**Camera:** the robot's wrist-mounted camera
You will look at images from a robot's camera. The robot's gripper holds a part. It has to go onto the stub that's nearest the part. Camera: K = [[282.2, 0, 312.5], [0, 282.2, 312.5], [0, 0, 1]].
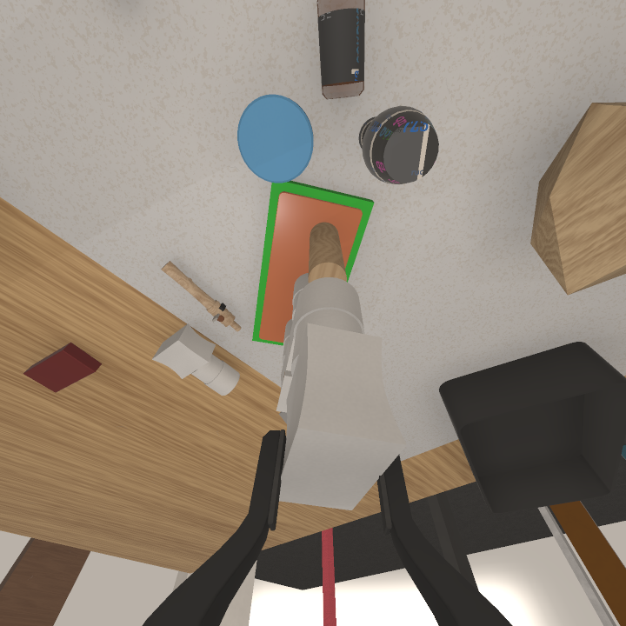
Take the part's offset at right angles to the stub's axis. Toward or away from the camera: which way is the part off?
Toward the camera

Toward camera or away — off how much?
3 mm toward the camera.

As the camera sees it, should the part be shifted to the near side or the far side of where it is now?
the far side

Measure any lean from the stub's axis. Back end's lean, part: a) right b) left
b
